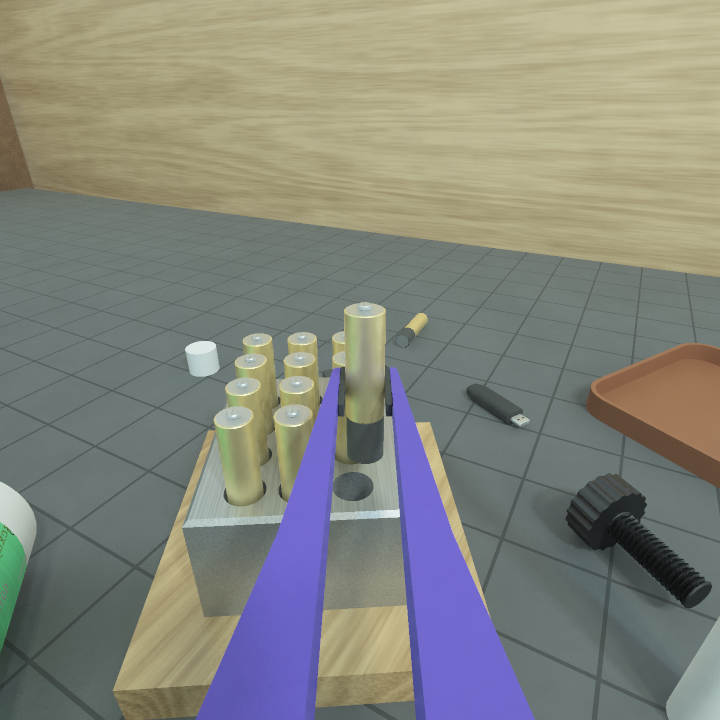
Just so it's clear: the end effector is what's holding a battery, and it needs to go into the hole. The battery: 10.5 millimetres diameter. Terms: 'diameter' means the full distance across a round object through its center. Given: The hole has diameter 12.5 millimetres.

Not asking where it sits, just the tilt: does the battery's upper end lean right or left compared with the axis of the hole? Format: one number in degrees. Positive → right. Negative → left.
0
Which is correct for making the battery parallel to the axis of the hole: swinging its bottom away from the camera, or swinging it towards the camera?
Away
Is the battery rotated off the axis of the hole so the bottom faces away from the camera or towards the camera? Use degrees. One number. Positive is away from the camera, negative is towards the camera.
-3
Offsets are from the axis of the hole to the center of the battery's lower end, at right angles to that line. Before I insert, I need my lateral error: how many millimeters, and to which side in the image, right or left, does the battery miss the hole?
3.7 mm, right
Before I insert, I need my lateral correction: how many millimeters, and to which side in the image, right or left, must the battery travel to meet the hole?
3.7 mm, left
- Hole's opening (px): (352, 486)
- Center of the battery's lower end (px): (365, 453)
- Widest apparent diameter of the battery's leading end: 35 px
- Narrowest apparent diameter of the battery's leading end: 21 px
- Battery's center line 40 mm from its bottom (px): (364, 324)
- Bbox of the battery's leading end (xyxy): [347, 443, 382, 464]
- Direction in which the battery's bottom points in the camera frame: [0.00, 0.91, 0.43]
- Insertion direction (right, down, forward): [0.00, 0.88, 0.47]
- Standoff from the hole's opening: 12.2 mm
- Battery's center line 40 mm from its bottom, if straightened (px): (365, 327)
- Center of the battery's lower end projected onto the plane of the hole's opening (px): (365, 485)
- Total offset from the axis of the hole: 3.7 mm
